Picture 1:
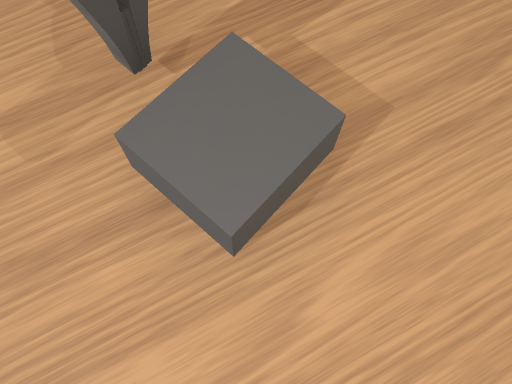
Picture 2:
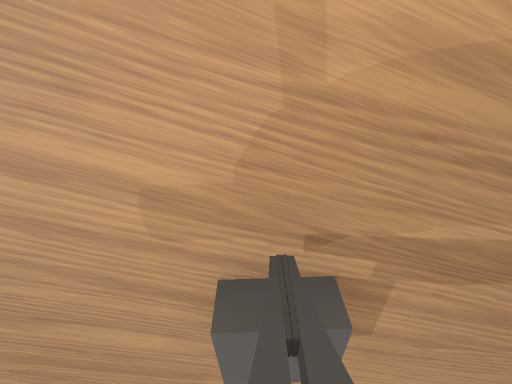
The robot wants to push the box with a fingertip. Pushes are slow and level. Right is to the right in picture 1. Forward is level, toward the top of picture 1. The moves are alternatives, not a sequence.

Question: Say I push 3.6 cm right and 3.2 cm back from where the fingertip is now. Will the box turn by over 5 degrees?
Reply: No.

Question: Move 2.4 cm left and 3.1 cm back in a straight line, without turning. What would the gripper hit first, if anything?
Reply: Nothing

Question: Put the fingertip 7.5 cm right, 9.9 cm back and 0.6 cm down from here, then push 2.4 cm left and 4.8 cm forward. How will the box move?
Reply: It slides along with almost no turn.

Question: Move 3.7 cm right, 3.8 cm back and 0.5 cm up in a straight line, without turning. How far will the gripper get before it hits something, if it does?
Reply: About 2.5 cm

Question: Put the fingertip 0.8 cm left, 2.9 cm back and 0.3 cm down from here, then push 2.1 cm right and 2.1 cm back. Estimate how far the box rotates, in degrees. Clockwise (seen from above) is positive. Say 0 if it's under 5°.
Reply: -15

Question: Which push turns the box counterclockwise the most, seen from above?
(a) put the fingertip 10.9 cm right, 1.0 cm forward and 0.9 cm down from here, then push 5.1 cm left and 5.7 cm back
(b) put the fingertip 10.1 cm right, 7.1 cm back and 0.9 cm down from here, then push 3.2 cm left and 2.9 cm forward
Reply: (b)

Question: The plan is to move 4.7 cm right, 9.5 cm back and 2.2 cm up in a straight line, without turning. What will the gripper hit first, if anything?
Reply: The box

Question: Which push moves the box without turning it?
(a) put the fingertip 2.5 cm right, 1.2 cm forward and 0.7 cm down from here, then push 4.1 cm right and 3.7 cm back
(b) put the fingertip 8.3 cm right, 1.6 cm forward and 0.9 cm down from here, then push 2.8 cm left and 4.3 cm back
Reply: (b)

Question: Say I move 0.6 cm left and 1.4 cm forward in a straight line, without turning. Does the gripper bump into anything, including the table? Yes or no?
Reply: No

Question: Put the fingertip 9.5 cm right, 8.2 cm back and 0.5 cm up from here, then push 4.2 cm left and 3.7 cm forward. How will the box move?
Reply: It slides along with almost no turn.

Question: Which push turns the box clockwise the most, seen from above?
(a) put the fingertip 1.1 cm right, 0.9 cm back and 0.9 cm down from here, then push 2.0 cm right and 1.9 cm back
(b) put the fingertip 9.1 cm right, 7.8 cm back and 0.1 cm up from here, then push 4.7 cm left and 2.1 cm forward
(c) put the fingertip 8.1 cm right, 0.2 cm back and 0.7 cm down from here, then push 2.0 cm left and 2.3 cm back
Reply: (b)

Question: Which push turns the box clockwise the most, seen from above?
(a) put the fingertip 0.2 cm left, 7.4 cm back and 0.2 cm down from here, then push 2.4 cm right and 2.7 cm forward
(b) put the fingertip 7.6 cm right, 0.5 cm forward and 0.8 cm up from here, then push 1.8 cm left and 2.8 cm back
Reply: (a)

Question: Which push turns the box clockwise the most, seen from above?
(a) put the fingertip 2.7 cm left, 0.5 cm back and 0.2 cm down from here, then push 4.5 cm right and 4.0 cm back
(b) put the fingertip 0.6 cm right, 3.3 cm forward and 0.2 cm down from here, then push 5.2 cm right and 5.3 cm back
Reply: (b)
